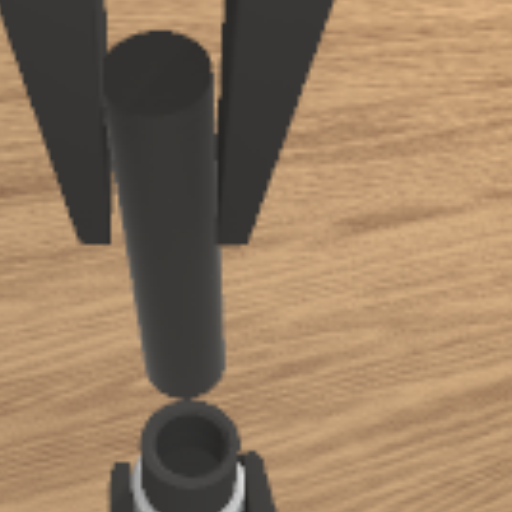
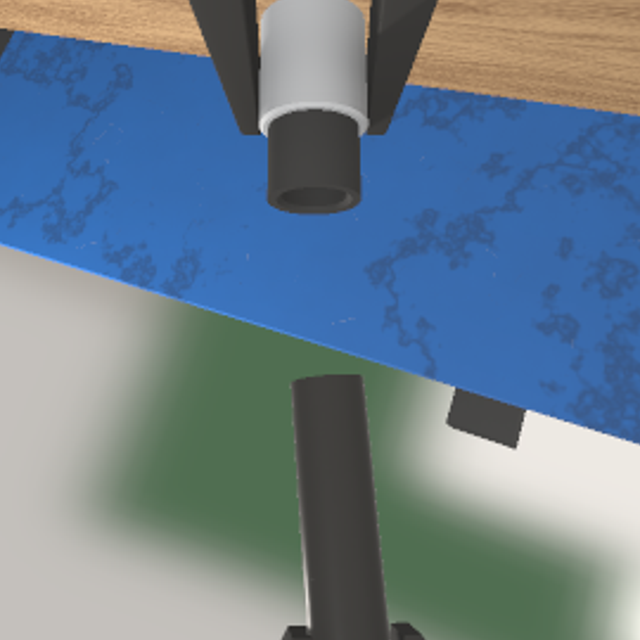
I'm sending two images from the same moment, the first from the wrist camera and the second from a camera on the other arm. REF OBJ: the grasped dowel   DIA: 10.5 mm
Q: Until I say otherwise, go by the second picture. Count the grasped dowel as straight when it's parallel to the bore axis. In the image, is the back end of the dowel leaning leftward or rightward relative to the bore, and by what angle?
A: Rightward, 4°
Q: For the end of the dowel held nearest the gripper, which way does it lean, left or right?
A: right
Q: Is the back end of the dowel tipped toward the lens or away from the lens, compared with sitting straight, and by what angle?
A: Toward the lens, 2°
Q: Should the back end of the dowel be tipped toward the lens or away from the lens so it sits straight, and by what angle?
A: Away from the lens, 2°
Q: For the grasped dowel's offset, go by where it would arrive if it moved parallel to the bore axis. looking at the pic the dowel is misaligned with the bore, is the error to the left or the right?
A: to the right
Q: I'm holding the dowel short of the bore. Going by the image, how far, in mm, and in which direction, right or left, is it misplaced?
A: 1.7 mm, right
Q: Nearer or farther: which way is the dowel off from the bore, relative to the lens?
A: Nearer
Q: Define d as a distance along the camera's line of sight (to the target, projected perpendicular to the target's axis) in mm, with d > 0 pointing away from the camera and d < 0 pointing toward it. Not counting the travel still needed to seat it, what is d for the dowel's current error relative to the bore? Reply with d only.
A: -3.2
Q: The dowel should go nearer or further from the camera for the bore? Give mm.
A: Further, 3.2 mm.
